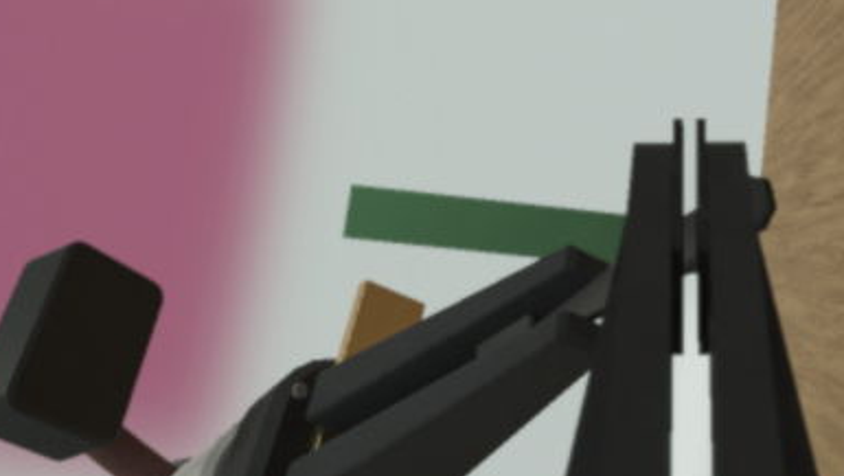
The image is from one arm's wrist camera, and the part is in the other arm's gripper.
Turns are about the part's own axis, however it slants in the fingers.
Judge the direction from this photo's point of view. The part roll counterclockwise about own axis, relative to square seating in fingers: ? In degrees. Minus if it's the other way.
15
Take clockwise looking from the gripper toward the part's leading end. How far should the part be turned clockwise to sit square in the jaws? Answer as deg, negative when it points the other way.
-15
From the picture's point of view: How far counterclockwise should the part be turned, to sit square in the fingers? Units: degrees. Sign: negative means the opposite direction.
-15
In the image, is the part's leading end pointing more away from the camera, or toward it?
toward
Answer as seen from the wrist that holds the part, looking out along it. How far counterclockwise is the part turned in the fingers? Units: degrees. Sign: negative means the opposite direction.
-15
